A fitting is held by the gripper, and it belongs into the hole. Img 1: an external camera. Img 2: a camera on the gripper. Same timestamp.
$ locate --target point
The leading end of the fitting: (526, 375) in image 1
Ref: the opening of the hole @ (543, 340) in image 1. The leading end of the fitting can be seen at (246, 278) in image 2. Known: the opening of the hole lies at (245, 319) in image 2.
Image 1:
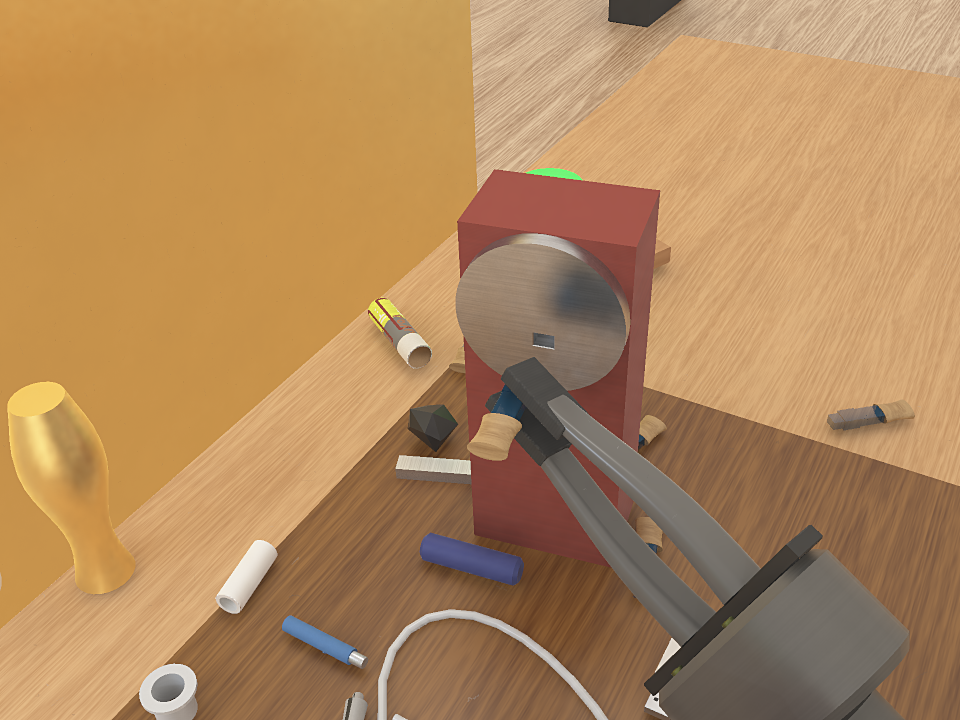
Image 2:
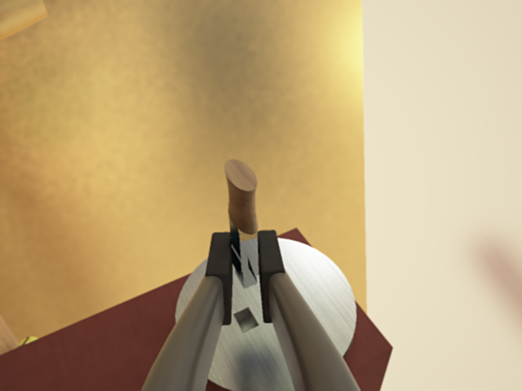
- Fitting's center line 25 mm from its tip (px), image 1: (507, 411)
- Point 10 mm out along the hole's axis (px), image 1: (536, 354)
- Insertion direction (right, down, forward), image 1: [0.33, -0.59, 0.74]
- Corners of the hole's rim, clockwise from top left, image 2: (234, 314), (248, 307), (258, 324), (243, 332)
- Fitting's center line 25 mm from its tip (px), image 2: (243, 232)
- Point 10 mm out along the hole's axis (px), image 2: (244, 306)
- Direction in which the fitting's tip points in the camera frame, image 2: [0.01, 0.74, 0.67]
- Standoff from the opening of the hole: 27.8 mm
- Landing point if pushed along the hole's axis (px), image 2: (251, 318)
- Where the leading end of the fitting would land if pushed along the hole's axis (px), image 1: (545, 337)
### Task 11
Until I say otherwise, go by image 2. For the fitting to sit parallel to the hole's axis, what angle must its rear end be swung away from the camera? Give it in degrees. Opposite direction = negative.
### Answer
-1
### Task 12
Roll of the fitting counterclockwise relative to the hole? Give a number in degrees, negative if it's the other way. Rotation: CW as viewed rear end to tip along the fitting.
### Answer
-1
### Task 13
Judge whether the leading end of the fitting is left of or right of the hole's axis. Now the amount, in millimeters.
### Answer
2.2 mm right
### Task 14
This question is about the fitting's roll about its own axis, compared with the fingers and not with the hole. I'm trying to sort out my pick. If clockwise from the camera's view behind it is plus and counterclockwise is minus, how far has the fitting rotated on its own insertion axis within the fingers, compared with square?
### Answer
-23°
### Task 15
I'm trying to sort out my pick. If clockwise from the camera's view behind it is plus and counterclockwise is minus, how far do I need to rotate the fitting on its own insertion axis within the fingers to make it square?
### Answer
23°
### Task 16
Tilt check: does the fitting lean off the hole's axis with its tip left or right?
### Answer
Left
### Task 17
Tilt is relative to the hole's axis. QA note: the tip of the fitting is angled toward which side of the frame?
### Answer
Left
